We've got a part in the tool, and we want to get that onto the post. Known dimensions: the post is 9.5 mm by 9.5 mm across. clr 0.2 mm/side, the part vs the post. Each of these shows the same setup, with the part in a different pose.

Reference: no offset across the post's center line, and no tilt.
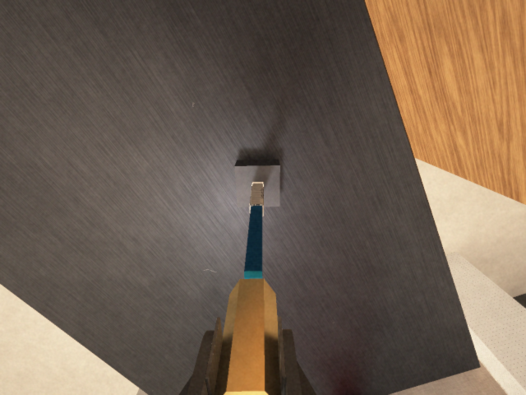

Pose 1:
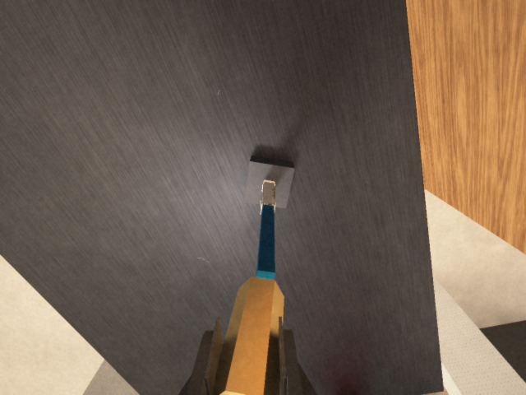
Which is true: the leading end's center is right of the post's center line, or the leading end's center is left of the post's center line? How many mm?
left, 2 mm
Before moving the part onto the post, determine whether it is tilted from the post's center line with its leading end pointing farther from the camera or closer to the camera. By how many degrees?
closer, 1.7 degrees
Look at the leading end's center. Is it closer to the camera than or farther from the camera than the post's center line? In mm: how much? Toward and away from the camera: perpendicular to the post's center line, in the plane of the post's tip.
closer, 1 mm
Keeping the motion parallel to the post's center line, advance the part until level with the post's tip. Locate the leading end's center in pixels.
(262, 276)

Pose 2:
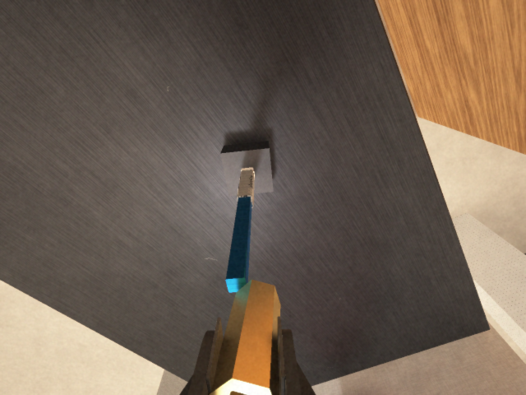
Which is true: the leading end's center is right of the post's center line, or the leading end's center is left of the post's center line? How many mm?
right, 11 mm
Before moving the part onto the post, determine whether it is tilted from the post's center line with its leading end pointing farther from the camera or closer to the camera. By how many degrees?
farther, 11.9 degrees
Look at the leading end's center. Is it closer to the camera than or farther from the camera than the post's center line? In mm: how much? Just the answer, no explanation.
farther, 5 mm
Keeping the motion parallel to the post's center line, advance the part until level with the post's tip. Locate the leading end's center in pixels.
(258, 293)

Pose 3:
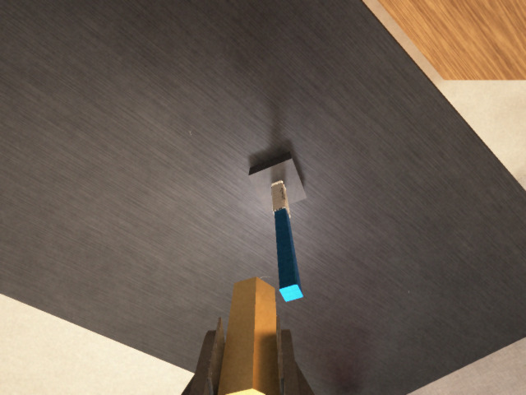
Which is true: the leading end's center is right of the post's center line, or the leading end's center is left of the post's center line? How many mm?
left, 19 mm
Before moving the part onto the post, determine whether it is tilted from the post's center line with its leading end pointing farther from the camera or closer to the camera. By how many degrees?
farther, 2.7 degrees
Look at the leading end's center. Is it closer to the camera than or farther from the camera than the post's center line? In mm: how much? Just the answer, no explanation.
closer, 4 mm
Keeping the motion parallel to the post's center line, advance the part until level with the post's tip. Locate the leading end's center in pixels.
(253, 287)

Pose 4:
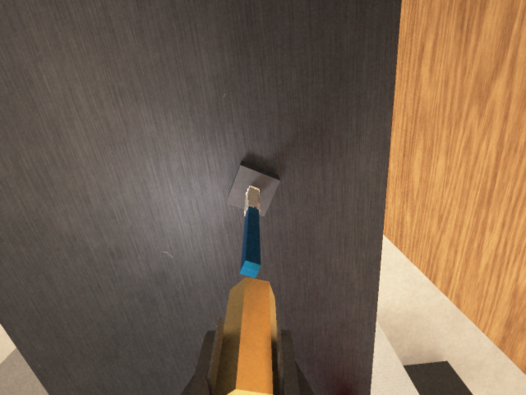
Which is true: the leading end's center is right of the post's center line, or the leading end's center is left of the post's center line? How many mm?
right, 2 mm
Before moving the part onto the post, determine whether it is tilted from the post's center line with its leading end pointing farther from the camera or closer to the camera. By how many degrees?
closer, 3.2 degrees
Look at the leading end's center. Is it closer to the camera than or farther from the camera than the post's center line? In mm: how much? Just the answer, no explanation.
closer, 1 mm
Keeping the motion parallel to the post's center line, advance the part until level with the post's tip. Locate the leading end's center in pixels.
(253, 268)

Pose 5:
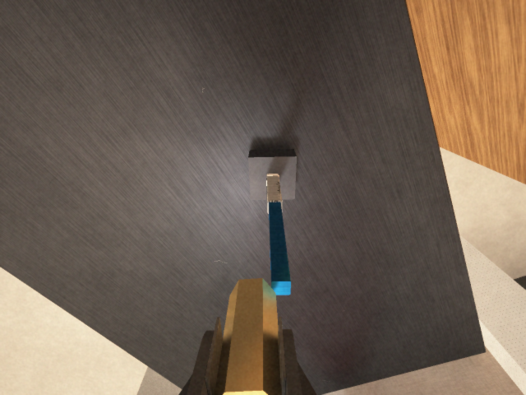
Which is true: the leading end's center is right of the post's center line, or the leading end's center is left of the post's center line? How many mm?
left, 14 mm
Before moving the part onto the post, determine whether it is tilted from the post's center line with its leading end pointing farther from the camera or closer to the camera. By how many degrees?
farther, 4.4 degrees
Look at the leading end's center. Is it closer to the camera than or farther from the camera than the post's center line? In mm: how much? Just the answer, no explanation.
farther, 1 mm
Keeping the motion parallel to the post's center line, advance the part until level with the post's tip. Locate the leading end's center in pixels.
(252, 290)

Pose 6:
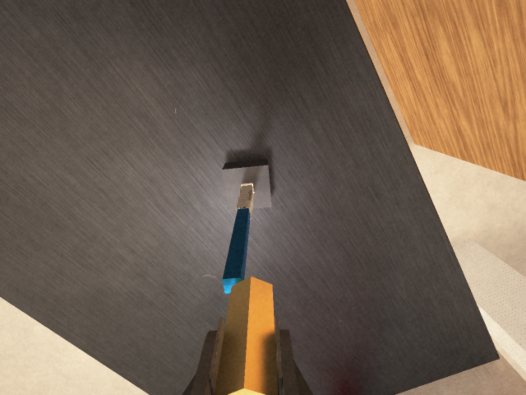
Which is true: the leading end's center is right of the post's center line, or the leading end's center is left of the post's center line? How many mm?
right, 10 mm
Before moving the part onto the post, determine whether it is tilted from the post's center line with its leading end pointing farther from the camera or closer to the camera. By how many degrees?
0.0 degrees
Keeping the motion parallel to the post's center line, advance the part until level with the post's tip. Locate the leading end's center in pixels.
(253, 285)

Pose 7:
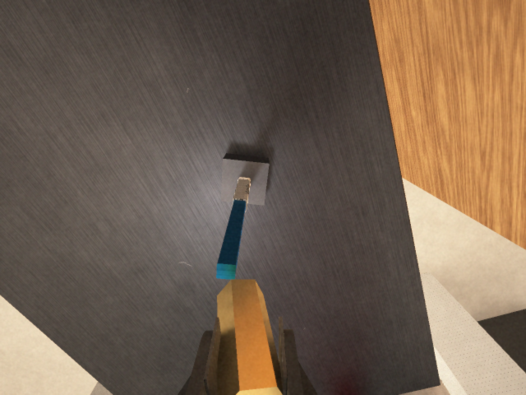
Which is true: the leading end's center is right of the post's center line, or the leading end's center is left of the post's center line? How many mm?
right, 9 mm
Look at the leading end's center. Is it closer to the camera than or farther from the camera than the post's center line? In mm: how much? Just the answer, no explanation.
farther, 6 mm
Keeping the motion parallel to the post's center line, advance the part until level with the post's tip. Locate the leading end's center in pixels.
(241, 282)
